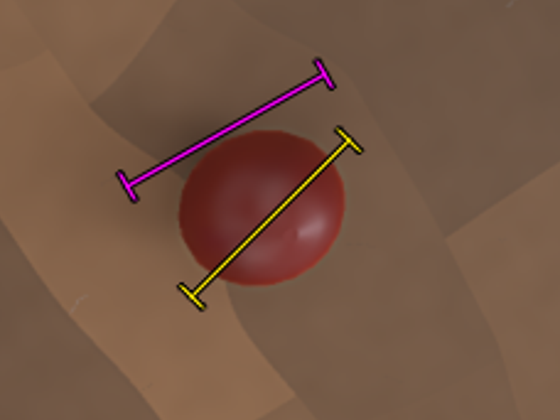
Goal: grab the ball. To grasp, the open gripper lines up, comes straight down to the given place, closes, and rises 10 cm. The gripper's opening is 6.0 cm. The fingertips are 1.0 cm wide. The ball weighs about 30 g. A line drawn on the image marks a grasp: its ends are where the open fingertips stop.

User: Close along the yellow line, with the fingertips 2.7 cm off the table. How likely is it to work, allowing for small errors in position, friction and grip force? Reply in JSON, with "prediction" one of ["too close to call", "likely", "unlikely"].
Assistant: {"prediction": "likely"}
